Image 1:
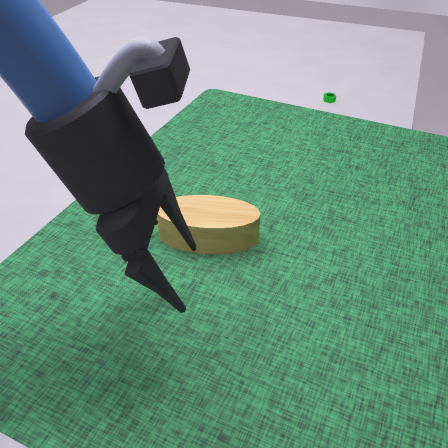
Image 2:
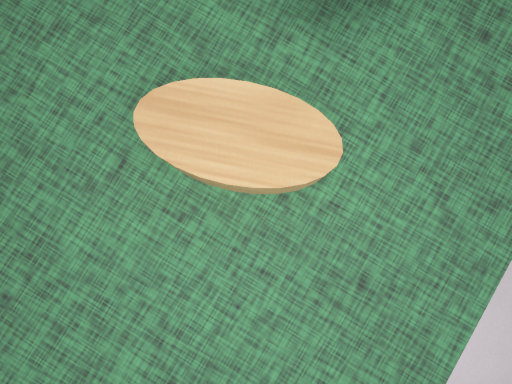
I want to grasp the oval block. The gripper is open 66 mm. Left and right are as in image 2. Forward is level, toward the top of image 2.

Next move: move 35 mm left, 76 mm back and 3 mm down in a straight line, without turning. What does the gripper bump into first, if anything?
Nothing
